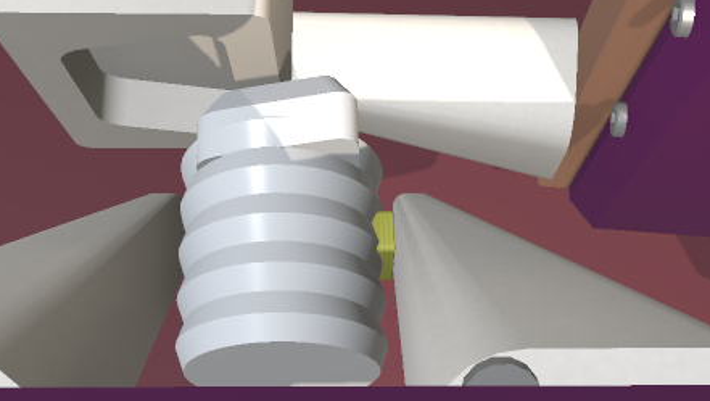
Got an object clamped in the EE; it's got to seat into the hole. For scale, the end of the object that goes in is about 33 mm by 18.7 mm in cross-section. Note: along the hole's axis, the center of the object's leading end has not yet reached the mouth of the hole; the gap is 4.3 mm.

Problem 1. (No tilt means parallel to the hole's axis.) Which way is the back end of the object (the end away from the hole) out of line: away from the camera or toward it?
Toward it
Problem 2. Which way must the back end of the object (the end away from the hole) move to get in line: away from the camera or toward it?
Away from the camera
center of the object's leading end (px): (282, 125)
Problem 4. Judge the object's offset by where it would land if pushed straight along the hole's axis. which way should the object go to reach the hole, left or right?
left
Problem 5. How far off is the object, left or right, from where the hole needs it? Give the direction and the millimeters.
15.6 mm right
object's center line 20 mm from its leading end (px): (282, 274)
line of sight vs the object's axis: 64°
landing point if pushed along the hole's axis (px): (283, 93)
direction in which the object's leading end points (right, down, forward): [-0.03, -0.94, 0.33]
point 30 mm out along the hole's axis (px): (148, 325)
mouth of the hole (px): (159, 91)
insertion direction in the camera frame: [0.00, -0.97, 0.22]
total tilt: 7°
